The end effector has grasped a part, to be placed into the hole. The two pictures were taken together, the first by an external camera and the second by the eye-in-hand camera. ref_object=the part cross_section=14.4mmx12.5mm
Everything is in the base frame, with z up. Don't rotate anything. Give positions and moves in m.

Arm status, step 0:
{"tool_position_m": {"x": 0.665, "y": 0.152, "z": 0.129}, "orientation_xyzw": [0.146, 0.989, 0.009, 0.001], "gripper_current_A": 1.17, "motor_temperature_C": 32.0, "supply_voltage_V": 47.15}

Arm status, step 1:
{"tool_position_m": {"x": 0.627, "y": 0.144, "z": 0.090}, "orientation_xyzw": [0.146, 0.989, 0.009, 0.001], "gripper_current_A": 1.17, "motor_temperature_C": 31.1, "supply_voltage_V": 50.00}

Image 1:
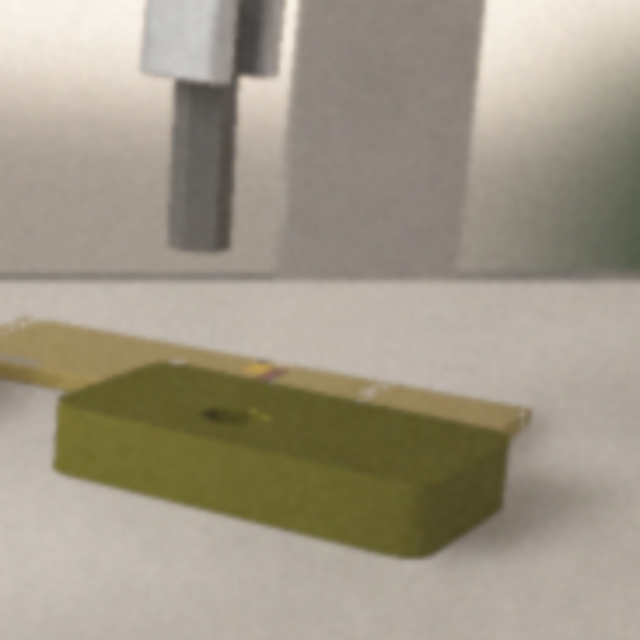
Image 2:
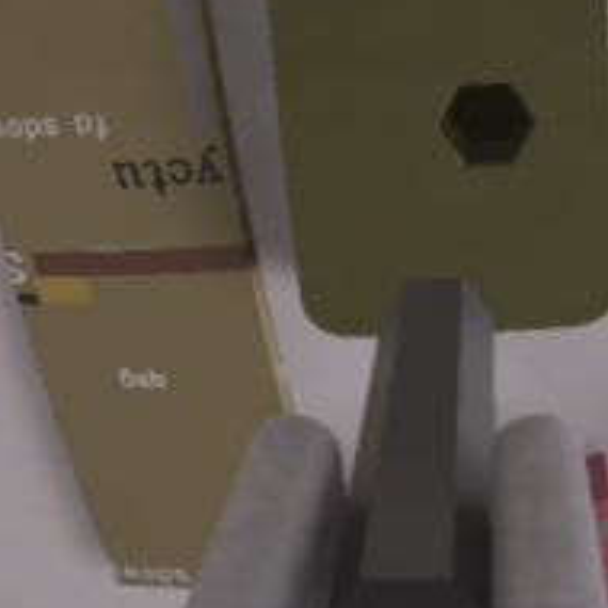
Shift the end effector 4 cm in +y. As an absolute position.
{"x": 0.627, "y": 0.184, "z": 0.090}

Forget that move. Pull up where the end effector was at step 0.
{"x": 0.665, "y": 0.152, "z": 0.129}
